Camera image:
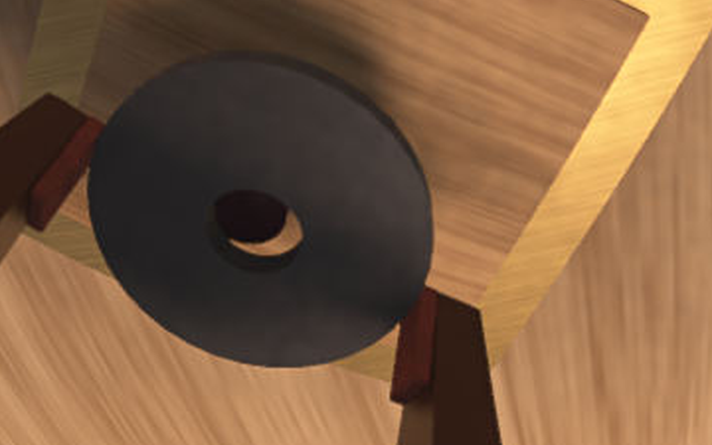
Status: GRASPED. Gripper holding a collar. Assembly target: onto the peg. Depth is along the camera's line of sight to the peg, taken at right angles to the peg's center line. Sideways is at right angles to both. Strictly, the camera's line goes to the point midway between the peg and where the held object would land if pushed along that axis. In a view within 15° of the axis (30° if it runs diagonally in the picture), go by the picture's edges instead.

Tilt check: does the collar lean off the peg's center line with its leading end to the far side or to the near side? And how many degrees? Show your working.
If it were straight, the collar would be seen about 36° from end-on
It's seen about 32° from end-on
Its back end leans 36 - 32 = 4° to the near side, so its leading end points to the far side
Answer: far side, 4°
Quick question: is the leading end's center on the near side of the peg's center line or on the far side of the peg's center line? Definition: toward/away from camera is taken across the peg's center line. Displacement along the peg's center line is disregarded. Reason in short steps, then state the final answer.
Leading end at [259, 215], peg at [244, 209]
Gap along the axis ≈ 3.8 mm
Pushed straight on, it lands at [264, 199]
Its miss has a component of 16.1 px to the near side
Scale that way ≈ 5.77 px/mm
Offset = 16.1 / 5.77 = 2.8 mm
Answer: near side
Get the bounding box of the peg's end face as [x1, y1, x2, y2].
[203, 172, 287, 244]
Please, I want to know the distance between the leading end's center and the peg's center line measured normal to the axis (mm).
3.6 mm
